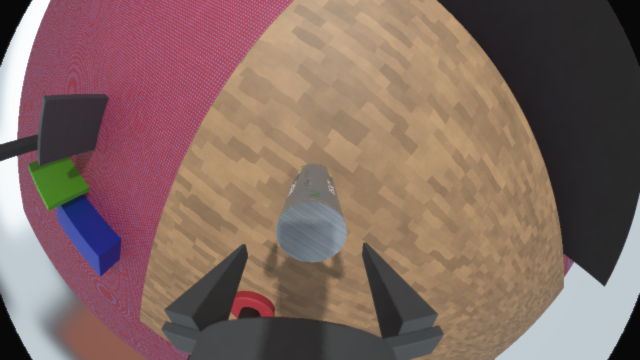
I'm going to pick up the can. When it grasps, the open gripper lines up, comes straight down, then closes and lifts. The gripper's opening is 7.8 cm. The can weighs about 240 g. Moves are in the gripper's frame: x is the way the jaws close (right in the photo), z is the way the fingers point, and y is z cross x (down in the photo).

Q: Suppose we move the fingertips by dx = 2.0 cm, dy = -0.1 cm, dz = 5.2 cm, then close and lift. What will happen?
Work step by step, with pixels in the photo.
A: Open fingertips: (285, 216) and (373, 213)
Their height above the table: 10.3 cm
Way in: a finger hits the can at (279, 228).
Answer: A finger hits the can on the way in.
